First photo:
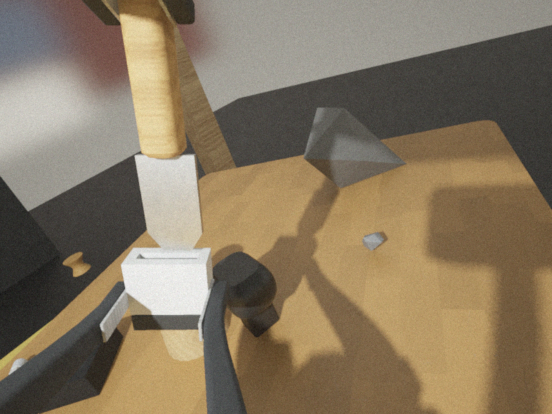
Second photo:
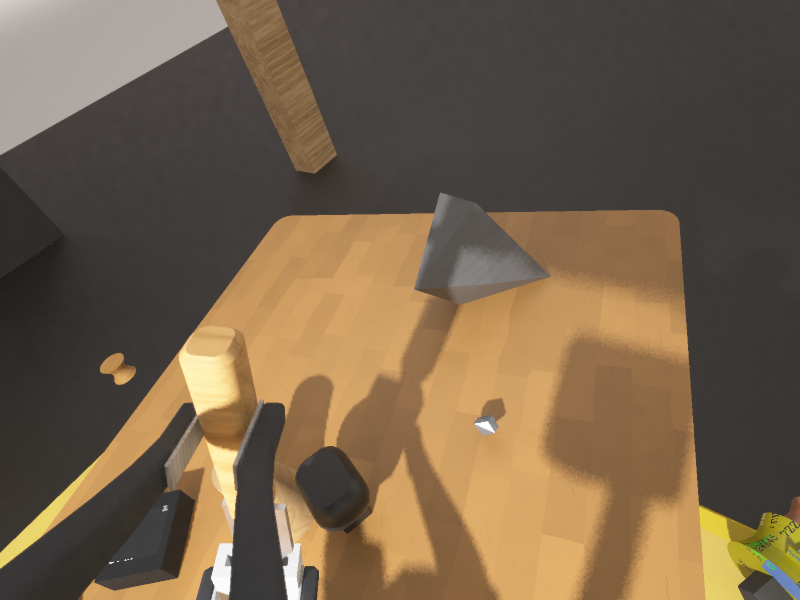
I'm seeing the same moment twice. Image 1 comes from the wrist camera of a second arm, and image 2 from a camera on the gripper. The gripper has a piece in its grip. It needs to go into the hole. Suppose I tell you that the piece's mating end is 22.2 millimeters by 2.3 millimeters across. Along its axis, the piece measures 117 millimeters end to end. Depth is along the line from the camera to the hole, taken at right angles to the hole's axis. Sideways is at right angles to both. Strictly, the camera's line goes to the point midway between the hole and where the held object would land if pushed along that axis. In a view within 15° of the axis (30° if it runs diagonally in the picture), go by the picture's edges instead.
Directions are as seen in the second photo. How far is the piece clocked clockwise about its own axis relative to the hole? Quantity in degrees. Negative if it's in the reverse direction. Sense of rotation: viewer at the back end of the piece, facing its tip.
6
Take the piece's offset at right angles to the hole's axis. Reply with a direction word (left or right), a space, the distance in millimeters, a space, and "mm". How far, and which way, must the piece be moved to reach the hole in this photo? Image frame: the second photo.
left 4.1 mm
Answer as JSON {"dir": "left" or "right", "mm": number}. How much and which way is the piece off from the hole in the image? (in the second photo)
{"dir": "right", "mm": 4.1}
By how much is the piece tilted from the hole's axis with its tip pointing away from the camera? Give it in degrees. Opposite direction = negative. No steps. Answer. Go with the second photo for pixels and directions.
-3
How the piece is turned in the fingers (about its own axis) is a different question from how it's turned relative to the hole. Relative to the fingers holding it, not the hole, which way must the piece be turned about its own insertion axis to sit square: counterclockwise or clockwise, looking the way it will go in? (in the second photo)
Counterclockwise
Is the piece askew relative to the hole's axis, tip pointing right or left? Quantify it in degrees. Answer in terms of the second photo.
Right, 1°
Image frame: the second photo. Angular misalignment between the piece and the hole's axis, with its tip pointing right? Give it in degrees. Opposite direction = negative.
1
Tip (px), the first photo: [178, 249]
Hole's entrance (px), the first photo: [168, 255]
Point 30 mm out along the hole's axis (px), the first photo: [159, 186]
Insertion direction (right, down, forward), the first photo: [-0.01, 0.92, 0.38]
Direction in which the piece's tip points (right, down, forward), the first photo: [0.02, 0.94, 0.35]
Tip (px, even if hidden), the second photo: [267, 555]
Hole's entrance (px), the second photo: [257, 560]
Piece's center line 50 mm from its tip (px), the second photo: [249, 487]
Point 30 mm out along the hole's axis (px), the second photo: [248, 525]
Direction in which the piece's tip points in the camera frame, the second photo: [-0.05, 0.79, 0.61]
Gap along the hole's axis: 2.6 mm
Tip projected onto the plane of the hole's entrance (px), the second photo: [268, 558]
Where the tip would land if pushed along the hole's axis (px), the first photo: [178, 255]
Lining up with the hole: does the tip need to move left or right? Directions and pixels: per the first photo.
Left
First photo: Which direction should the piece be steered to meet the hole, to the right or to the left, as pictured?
It should be steered to the left.
